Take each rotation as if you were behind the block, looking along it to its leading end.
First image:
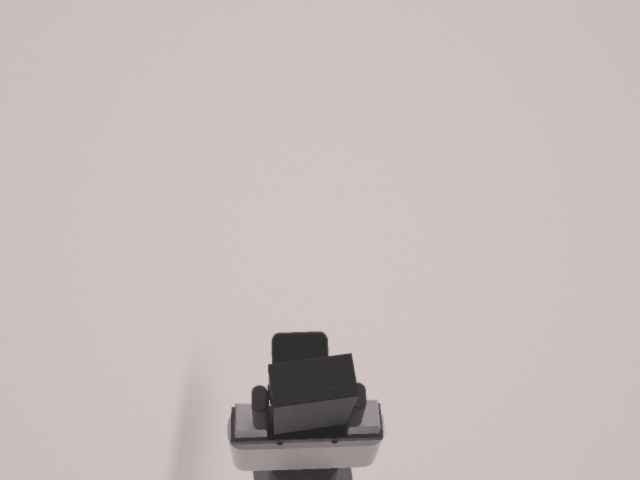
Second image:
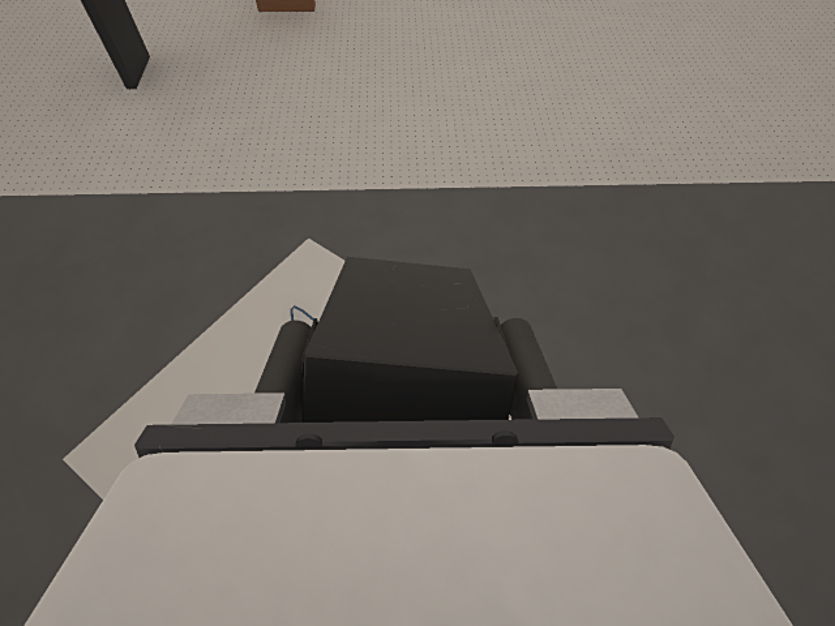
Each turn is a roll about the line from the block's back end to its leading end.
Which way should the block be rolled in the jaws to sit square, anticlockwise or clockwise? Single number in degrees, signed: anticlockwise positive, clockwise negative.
6
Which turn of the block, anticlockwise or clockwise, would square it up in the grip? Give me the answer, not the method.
Anticlockwise
